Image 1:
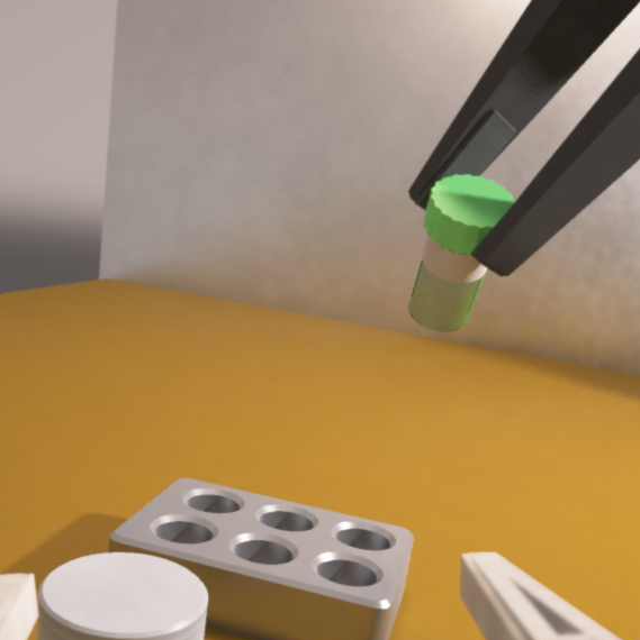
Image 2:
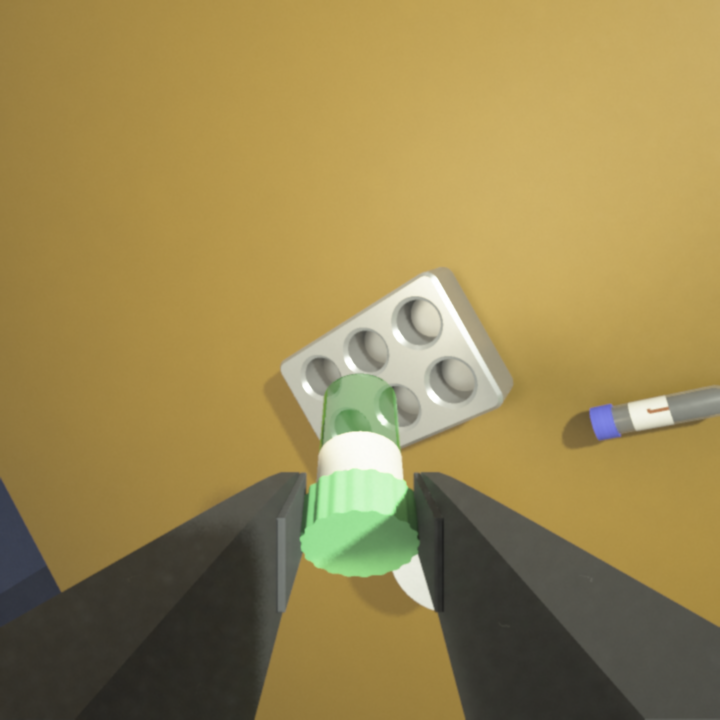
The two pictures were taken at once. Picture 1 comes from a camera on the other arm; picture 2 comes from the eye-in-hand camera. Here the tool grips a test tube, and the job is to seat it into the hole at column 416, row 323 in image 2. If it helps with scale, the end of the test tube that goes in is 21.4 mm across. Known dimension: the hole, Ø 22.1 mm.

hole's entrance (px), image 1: (363, 535)
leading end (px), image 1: (437, 312)
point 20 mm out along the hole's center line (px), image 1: (371, 489)
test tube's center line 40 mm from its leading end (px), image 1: (467, 219)
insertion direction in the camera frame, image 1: [-0.12, 0.95, 0.27]
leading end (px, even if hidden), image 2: (359, 399)
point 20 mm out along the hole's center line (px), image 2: (400, 332)
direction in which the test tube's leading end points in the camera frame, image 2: [0.00, -0.62, 0.78]
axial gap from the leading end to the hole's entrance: 94 mm
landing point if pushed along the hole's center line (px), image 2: (453, 331)
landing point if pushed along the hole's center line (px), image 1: (393, 555)
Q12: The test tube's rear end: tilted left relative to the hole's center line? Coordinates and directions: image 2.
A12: no
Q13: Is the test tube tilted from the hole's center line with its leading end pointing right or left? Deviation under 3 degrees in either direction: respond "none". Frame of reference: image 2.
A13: left
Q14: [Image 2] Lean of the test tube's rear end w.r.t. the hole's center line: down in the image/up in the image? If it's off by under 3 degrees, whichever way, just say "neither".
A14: down
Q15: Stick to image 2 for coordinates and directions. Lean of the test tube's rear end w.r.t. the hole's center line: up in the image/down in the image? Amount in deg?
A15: down, 22 degrees
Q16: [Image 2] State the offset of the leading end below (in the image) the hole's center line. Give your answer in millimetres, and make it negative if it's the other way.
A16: 2
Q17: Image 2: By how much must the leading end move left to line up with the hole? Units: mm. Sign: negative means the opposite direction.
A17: 18
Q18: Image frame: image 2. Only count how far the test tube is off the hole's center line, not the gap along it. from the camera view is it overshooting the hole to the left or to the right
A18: to the right
